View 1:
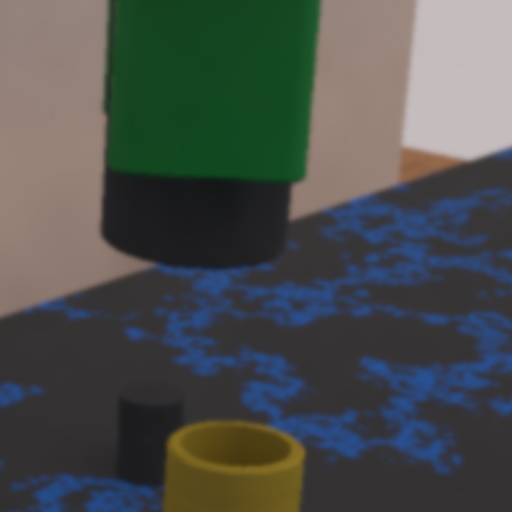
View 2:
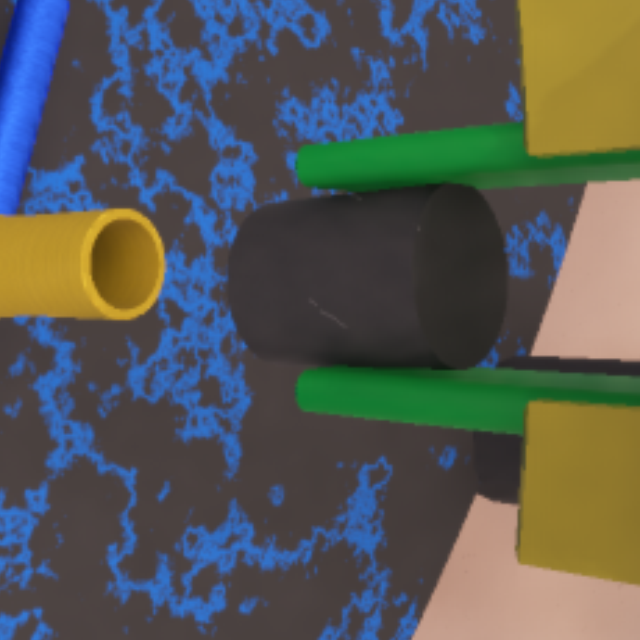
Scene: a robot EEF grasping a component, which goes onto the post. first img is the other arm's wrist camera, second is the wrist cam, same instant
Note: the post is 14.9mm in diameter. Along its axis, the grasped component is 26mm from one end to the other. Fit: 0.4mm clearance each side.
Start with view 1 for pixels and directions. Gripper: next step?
Tilt the component's tail end 2.1° away from the viewer, pivoting on its leading end. Shift the component 6 mm to the right and 2 mm toward the viewer. Then push it straight on.
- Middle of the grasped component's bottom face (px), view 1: (193, 240)
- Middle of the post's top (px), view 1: (236, 445)
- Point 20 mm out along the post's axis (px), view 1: (249, 269)
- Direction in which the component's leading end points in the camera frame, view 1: [-0.10, 0.93, 0.37]
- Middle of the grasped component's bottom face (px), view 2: (280, 283)
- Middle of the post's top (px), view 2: (125, 264)
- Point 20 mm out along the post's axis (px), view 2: (234, 262)
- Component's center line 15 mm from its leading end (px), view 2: (379, 279)
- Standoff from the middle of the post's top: 22 mm
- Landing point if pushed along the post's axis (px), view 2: (158, 283)
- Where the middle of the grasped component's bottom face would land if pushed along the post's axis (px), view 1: (180, 434)
